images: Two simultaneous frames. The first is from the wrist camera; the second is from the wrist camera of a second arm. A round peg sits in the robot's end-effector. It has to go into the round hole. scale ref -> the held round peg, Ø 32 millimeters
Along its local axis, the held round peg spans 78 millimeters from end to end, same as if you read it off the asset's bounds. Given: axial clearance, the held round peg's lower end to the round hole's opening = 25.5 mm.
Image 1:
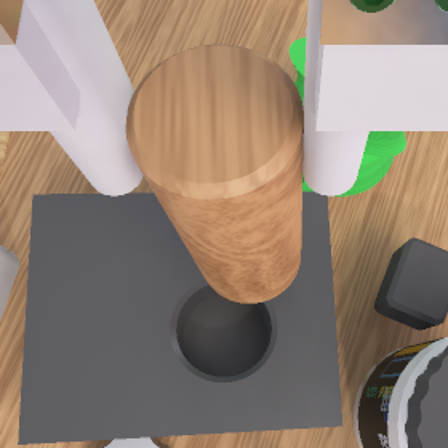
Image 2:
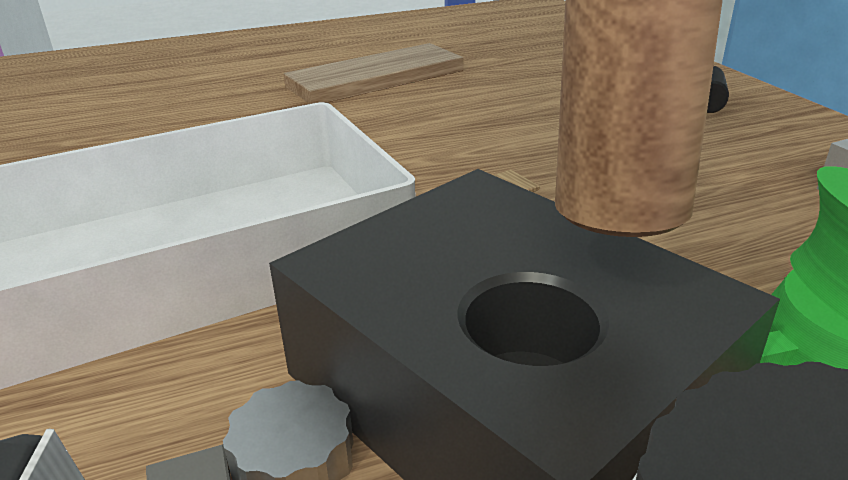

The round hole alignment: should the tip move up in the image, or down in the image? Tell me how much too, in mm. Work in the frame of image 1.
20.1 mm down
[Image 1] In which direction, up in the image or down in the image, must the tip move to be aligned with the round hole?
Down
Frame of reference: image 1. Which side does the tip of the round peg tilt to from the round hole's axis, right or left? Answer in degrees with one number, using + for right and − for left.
6
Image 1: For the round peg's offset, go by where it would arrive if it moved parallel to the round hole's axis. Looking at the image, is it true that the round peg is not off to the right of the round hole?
No
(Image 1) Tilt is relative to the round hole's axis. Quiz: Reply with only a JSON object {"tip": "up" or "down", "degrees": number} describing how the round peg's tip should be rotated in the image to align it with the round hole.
{"tip": "up", "degrees": 5}
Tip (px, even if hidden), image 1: (250, 256)
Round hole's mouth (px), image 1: (224, 328)
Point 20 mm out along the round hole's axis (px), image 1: (222, 321)
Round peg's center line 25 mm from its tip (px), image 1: (243, 226)
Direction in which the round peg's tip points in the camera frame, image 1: [0.02, 0.30, 0.96]
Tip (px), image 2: (621, 213)
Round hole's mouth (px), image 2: (532, 314)
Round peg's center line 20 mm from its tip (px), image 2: (629, 133)
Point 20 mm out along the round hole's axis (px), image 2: (537, 248)
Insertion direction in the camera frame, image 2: [0.02, 0.85, 0.53]
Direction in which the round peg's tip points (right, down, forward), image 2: [0.03, 0.91, 0.41]
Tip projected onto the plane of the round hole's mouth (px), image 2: (608, 298)
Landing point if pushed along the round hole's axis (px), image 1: (249, 273)
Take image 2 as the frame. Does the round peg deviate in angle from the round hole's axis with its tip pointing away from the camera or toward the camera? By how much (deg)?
8 degrees toward
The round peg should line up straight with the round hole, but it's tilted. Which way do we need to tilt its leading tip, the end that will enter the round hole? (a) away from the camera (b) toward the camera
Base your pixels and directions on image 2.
a
